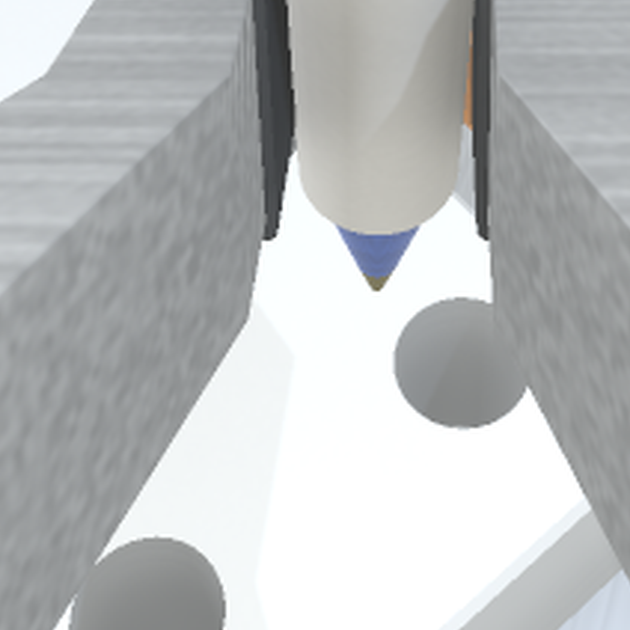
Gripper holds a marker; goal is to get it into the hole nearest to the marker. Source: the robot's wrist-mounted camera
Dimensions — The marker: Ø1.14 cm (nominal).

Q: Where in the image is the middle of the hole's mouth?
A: [462, 361]
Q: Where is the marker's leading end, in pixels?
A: [376, 284]
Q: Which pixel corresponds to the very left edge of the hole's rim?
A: [393, 362]
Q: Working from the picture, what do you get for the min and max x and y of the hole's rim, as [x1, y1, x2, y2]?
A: [393, 297, 531, 428]
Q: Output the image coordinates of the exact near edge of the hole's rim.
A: [464, 428]
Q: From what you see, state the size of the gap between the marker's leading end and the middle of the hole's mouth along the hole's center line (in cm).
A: 3.0 cm
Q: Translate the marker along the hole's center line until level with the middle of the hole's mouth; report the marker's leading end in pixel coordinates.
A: [386, 428]
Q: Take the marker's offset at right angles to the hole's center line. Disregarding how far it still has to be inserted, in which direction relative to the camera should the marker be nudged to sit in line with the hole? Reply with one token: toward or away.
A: away
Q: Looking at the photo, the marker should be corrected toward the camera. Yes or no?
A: No
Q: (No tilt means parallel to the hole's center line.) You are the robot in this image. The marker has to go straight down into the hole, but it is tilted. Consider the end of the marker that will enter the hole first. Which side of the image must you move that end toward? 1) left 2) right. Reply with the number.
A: 2
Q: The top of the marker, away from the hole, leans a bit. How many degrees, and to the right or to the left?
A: 2° to the right
